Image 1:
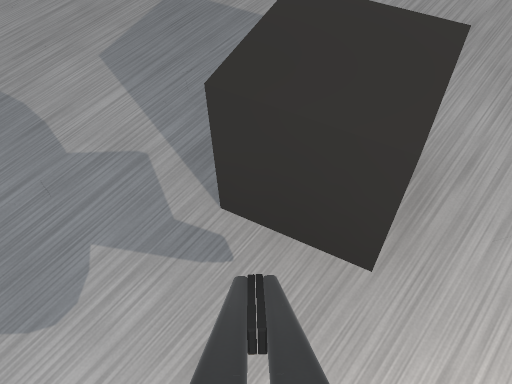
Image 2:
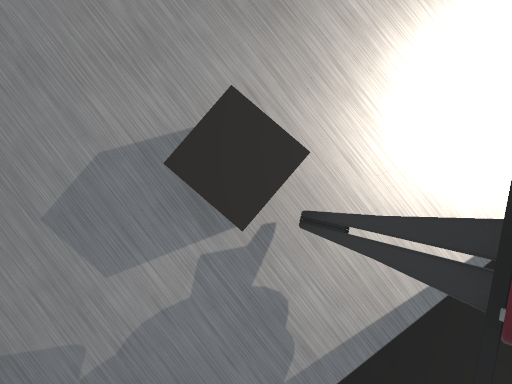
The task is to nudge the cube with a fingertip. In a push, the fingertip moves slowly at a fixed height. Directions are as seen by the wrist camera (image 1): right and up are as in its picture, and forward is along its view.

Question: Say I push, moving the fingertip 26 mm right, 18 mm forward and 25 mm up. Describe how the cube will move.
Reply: It slides, and turns counterclockwise by about 10° (seen from above).

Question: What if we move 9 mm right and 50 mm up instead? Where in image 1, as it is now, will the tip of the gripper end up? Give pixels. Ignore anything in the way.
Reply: [284, 115]

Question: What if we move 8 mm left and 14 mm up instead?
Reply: [227, 237]

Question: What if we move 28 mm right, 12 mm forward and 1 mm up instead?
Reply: [342, 271]

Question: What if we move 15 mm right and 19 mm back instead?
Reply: [314, 298]
